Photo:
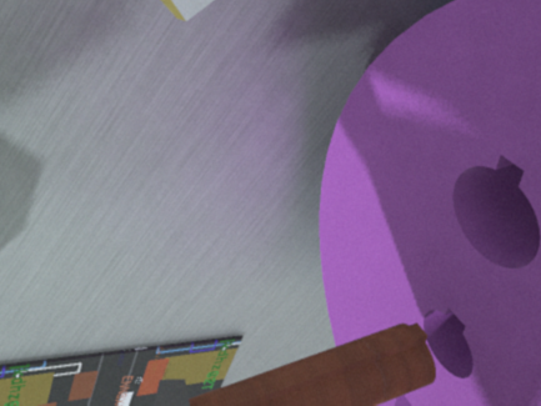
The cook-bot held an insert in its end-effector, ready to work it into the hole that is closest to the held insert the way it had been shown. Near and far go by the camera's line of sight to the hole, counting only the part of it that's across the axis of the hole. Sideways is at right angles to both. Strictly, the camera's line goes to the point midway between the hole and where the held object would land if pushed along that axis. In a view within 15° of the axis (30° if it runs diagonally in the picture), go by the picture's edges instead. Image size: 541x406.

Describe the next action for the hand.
It's lined up and straight, so guide it straight in.
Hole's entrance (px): [446, 343]
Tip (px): [414, 353]
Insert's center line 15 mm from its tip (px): [345, 379]
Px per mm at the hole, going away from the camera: 2.9
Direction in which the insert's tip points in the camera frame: [0.95, -0.20, 0.25]
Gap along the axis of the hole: 7 mm
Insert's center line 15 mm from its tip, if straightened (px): [345, 379]
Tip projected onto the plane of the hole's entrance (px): [446, 340]
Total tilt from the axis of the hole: 0°
